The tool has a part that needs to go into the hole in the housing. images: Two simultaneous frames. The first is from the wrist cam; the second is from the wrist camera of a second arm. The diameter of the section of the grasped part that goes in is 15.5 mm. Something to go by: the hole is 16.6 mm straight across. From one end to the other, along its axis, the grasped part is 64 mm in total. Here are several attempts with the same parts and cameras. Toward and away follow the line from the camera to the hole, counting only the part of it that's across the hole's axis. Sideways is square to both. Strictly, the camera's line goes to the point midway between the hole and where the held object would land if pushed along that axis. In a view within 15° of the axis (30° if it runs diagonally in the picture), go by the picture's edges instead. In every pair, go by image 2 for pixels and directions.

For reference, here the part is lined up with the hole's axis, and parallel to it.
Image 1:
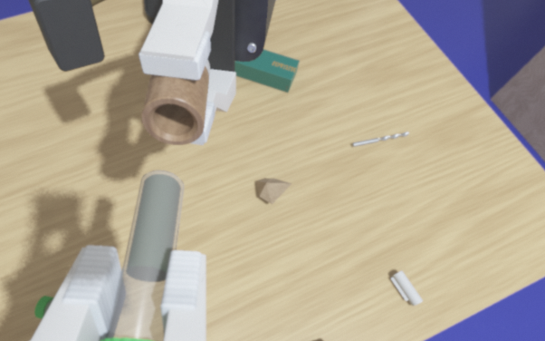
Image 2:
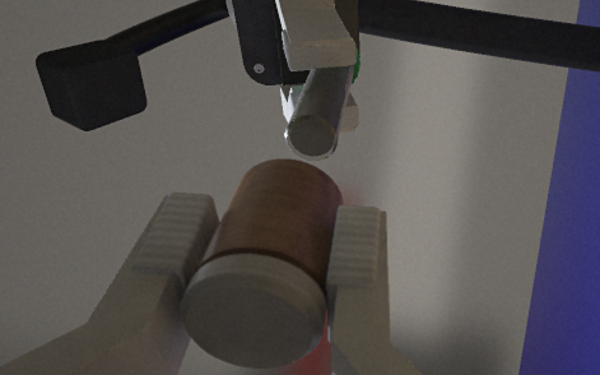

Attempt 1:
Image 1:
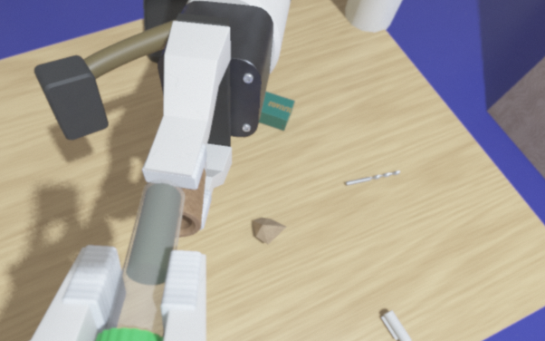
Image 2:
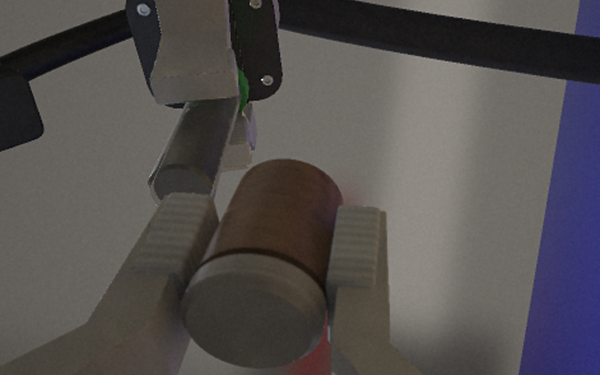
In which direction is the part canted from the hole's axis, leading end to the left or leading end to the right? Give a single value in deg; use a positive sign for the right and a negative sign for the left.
+8.0
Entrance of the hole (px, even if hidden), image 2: (290, 202)
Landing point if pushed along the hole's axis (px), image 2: (177, 198)
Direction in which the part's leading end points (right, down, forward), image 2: [0.15, 0.55, -0.82]
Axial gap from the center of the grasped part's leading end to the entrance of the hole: 2 mm

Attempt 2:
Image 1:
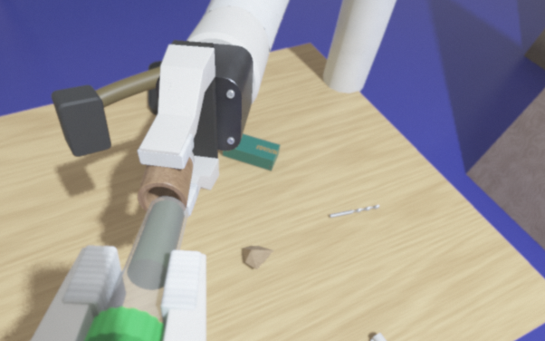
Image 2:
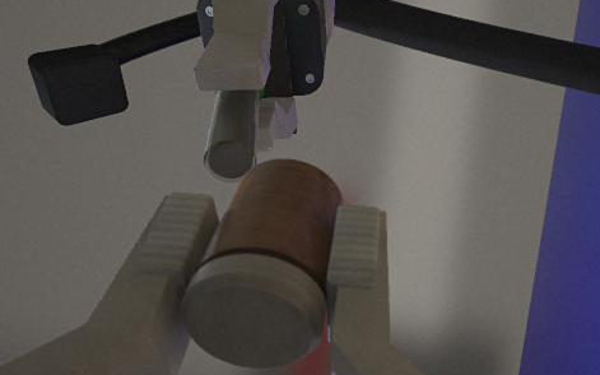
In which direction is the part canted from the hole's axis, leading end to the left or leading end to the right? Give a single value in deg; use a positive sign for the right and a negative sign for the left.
+11.8
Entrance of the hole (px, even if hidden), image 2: (290, 202)
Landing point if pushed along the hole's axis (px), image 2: (193, 231)
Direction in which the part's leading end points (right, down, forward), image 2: [0.21, 0.56, -0.80]
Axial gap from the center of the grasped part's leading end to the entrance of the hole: 31 mm

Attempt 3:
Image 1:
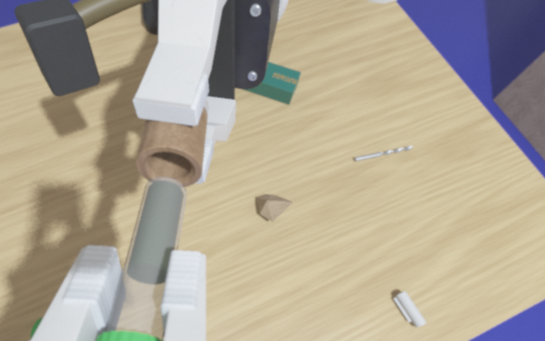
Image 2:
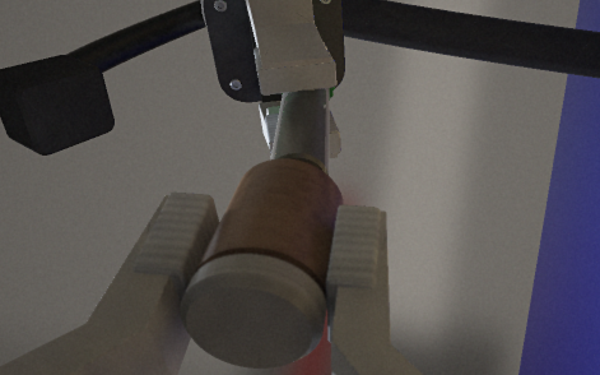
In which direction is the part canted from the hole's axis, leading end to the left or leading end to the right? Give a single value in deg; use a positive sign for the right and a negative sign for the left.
+7.1
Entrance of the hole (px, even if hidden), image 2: (290, 202)
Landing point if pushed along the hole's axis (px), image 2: (291, 203)
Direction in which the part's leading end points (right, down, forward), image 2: [0.11, 0.57, -0.81]
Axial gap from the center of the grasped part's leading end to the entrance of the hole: 10 mm

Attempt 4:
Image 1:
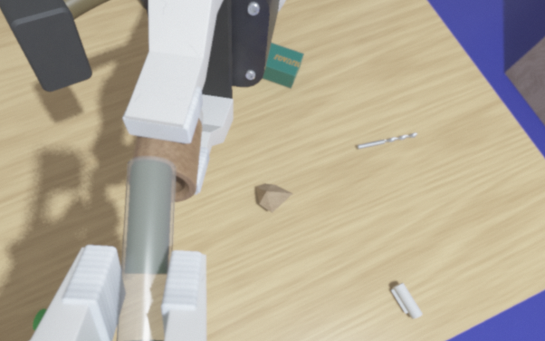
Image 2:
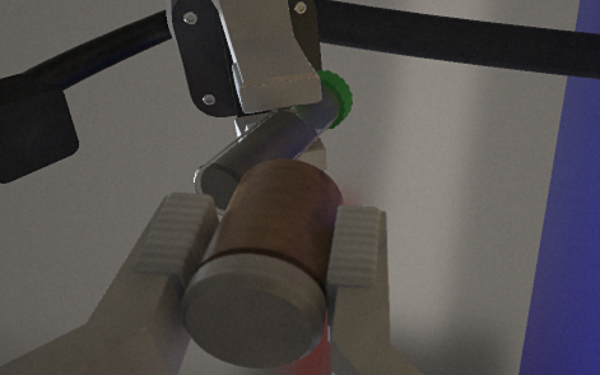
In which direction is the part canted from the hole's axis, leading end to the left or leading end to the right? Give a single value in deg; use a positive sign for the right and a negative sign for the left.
-15.5
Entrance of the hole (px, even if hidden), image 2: (290, 202)
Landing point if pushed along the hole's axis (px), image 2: (217, 198)
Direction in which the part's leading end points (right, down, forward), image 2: [-0.29, 0.50, -0.82]
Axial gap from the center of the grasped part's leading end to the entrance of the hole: 2 mm

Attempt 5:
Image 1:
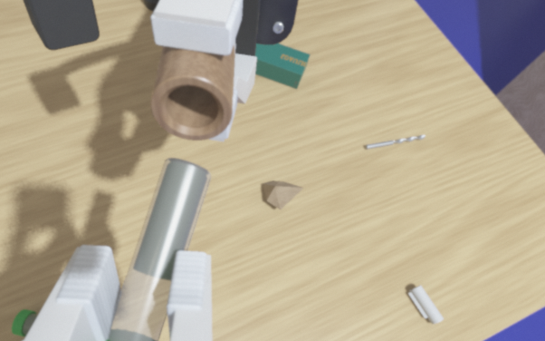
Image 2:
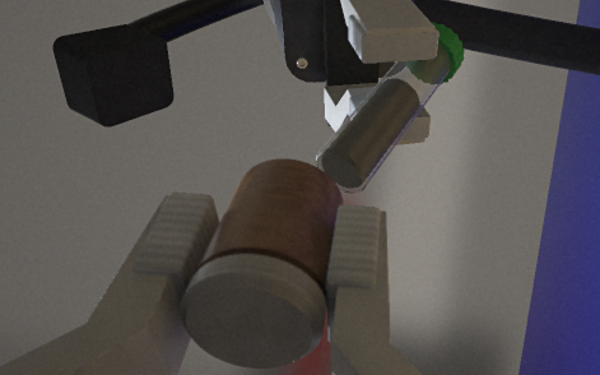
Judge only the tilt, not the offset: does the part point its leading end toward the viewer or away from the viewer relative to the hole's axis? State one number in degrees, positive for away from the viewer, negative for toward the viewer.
+21.5
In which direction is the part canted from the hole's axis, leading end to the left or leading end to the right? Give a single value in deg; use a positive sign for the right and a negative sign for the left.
-21.2
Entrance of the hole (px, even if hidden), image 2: (290, 202)
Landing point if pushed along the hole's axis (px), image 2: (332, 204)
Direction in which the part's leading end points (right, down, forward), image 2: [-0.46, 0.67, -0.59]
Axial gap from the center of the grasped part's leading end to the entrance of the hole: 13 mm
